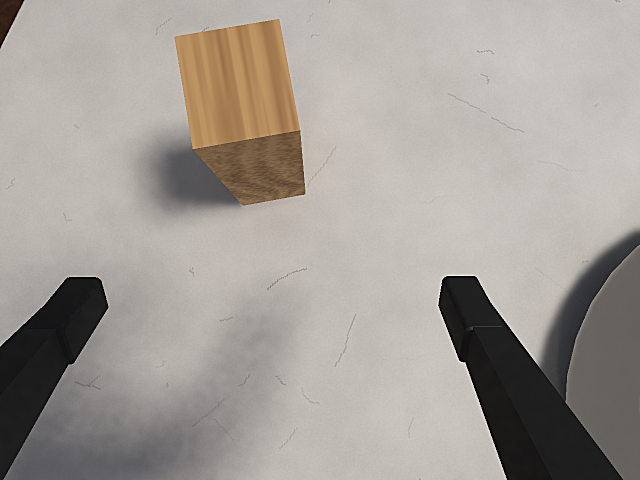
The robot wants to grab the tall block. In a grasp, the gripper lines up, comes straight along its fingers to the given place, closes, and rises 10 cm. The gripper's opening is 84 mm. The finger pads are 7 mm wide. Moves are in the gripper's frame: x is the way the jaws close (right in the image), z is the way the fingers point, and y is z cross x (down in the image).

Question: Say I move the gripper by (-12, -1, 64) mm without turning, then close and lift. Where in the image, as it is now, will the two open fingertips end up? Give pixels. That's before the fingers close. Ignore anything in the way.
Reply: (139, 187) and (366, 187)

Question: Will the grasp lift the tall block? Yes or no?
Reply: No

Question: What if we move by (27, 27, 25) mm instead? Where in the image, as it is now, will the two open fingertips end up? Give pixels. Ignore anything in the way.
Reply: (237, 313) and (492, 312)

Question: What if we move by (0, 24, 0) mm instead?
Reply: (124, 362) and (428, 361)

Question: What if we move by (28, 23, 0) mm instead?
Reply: (227, 361) and (529, 359)

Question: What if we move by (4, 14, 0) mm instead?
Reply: (131, 335) and (447, 333)
